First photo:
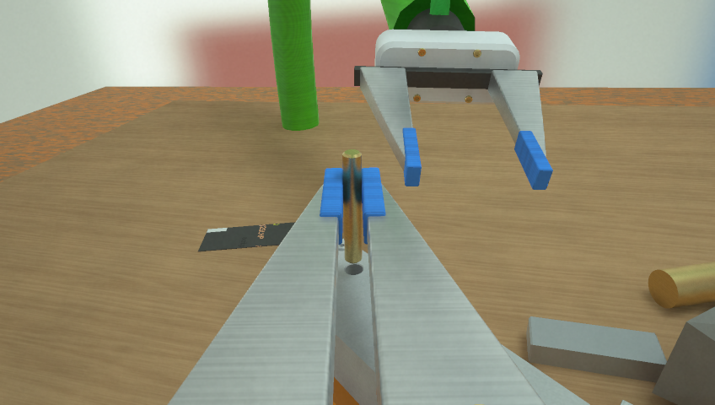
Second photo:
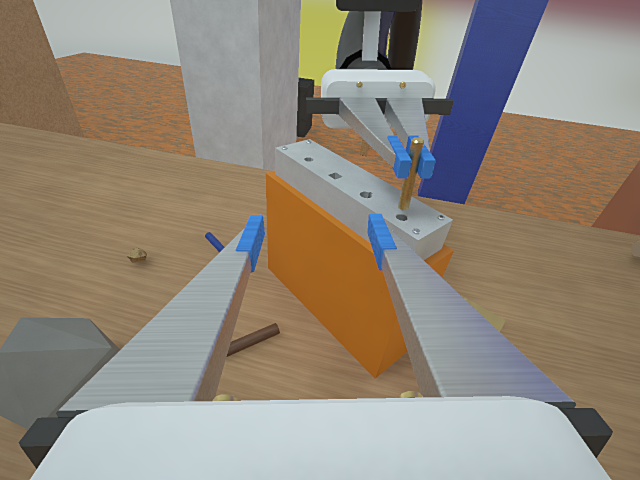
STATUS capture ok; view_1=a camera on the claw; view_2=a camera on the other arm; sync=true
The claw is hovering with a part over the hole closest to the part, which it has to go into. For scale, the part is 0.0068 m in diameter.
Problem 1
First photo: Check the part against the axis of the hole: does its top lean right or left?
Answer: Right

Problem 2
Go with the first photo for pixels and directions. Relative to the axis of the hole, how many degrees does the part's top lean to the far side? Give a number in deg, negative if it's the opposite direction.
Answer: 0
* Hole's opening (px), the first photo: [353, 268]
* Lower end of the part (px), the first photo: [353, 259]
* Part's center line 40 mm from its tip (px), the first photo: [352, 164]
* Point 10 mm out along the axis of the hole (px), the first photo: [352, 247]
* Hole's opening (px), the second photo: [401, 217]
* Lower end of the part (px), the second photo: [403, 208]
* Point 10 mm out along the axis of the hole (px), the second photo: [405, 203]
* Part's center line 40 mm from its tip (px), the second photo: [416, 147]
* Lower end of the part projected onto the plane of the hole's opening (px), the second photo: [401, 215]
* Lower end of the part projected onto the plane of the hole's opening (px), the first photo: [354, 271]
